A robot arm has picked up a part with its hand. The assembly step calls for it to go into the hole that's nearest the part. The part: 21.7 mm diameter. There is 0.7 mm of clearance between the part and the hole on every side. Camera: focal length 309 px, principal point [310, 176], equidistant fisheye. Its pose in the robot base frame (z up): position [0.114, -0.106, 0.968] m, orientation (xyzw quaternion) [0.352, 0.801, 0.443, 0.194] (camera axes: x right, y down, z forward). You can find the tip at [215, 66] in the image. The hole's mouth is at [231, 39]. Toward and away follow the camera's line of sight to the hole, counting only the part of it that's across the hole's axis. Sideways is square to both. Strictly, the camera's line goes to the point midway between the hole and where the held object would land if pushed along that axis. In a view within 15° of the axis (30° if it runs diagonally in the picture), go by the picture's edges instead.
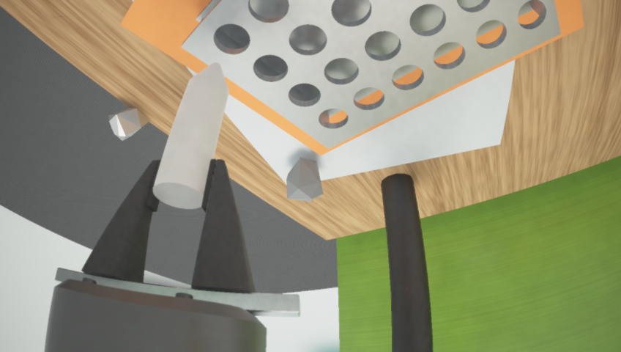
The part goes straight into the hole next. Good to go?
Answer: Not yet. Shift the part 3.7 mm right. Then push it straight in.
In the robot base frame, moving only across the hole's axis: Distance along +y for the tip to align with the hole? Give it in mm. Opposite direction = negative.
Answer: +3.4
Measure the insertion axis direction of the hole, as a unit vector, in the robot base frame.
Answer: [0.00, 0.00, -1.00]
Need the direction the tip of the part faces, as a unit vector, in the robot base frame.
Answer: [0.00, 0.00, -1.00]
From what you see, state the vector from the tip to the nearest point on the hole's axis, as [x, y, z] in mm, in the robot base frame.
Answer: [-1.3, 3.4, 0.0]
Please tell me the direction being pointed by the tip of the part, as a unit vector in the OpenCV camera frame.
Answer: [0.00, -0.85, 0.53]
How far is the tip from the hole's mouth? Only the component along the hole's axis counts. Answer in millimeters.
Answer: 28.5 mm
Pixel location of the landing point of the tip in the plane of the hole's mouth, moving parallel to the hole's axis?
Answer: [226, 38]
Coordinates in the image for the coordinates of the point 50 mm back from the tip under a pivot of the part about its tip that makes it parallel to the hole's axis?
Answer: [194, 136]
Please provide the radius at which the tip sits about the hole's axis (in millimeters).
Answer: 3.7 mm
